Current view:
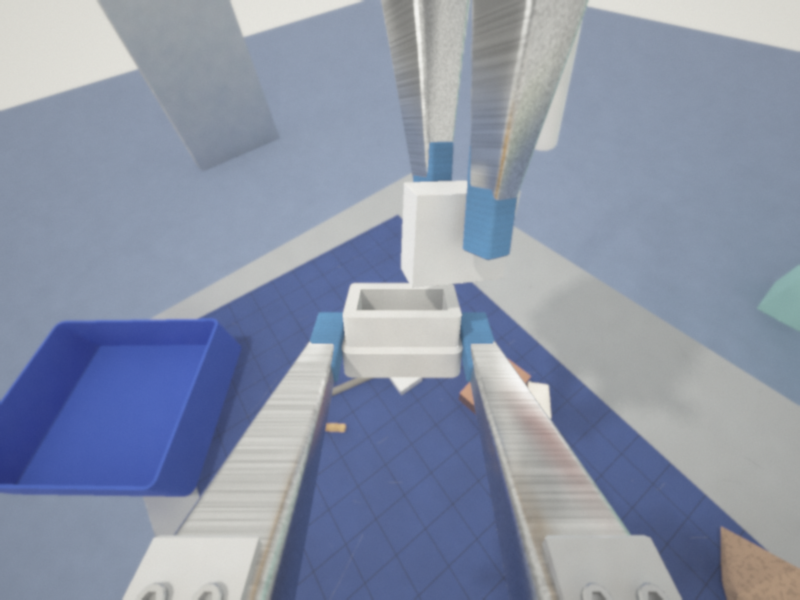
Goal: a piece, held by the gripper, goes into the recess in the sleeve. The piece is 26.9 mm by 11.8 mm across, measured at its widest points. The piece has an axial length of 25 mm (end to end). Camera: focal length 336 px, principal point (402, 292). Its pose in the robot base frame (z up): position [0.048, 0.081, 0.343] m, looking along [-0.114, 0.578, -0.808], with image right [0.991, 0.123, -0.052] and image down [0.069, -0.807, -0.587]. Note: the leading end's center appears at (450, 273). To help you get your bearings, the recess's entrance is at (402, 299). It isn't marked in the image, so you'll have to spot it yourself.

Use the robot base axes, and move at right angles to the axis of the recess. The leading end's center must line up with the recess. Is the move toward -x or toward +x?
-x
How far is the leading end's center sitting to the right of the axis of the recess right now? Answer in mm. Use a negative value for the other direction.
14.4
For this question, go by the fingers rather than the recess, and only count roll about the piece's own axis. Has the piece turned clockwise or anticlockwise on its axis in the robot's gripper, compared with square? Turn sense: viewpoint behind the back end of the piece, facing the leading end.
Clockwise
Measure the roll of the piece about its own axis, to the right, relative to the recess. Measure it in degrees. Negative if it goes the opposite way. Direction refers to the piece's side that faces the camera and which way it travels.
14
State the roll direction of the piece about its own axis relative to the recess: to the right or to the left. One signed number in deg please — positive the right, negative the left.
14
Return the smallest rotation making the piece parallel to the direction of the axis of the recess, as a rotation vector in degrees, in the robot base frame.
[0, -2, 1]
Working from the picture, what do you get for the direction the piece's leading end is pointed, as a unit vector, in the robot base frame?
[-0.03, -0.39, -0.92]
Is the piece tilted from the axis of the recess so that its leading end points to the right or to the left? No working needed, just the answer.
Left
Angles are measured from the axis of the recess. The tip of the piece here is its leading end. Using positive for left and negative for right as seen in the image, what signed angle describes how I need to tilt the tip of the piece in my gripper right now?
-2°
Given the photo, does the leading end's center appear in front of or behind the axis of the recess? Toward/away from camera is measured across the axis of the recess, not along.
In front
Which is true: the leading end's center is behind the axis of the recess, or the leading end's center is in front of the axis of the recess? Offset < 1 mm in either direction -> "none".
In front
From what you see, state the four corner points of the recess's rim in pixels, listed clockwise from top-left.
(360, 288), (443, 288), (448, 310), (356, 310)
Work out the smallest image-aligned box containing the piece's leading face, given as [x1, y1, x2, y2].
[401, 261, 502, 288]
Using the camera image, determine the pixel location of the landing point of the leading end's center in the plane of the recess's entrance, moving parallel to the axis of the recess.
(448, 304)
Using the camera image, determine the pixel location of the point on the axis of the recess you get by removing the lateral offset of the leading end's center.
(402, 268)
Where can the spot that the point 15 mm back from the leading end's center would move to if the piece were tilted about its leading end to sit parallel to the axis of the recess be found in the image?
(454, 224)
